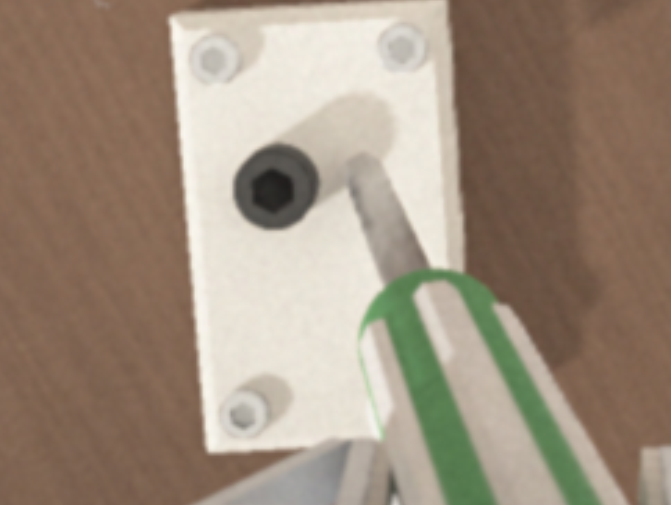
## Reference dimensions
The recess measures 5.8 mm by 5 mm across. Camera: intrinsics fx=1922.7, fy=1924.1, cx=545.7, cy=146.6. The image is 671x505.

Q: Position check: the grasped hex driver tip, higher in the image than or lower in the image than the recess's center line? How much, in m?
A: higher, 0.0025 m
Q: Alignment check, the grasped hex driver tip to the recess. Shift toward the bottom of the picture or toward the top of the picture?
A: down
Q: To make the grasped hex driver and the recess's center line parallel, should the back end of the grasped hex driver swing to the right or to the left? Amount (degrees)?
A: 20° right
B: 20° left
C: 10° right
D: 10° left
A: D
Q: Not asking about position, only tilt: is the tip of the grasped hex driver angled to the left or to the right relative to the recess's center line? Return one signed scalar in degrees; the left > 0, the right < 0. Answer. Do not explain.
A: 10
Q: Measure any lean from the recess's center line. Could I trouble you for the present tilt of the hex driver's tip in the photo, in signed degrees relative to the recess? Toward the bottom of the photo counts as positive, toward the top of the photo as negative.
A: -3°
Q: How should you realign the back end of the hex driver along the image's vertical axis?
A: Tilt it up
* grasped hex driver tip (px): [363, 170]
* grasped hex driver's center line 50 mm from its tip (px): [404, 271]
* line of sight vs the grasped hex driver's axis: 12°
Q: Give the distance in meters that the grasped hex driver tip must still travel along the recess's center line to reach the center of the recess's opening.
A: Hard to tell from nearly end-on: about 0.0000 to 0.0050 m. A look from the side would settle it.
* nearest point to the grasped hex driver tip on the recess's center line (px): [272, 191]
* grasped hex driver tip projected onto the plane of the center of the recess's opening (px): [363, 170]
